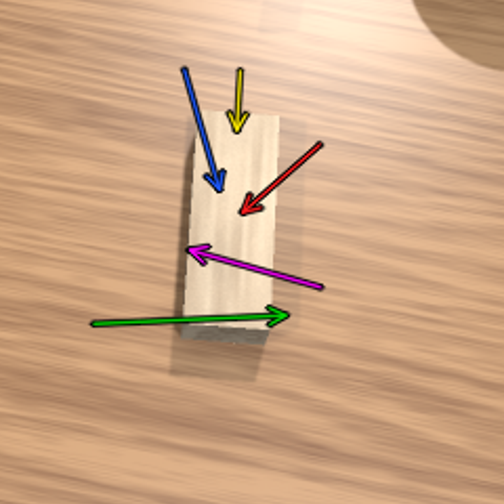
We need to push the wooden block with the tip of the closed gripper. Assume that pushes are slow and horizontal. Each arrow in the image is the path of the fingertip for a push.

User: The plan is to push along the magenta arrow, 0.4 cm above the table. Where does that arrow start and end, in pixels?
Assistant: From [320, 287] to [189, 250]

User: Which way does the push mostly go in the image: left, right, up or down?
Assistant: left

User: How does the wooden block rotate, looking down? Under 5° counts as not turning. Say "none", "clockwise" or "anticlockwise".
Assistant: clockwise
